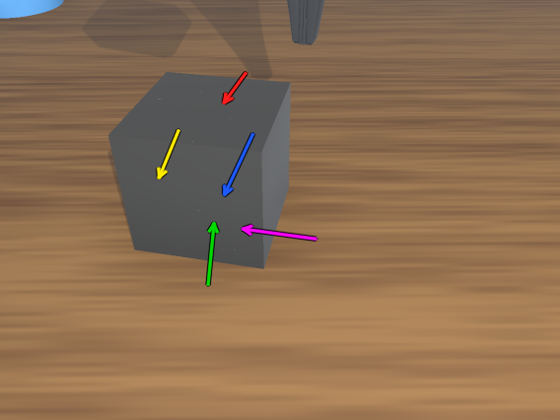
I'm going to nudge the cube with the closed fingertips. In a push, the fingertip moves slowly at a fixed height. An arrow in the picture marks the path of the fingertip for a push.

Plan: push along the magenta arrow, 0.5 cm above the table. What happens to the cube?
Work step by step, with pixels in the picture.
The push goes from (315, 238) to (243, 228).
In the picture, it goes mostly left.
The center of mass is at (212, 165). Projected to the push's height, it's at (216, 208).
The push's line passes below the center of mass.
Pushing left, below the center of mass, turns it clockwise.
Answer: It slides, and turns clockwise by about 15° (seen from above).
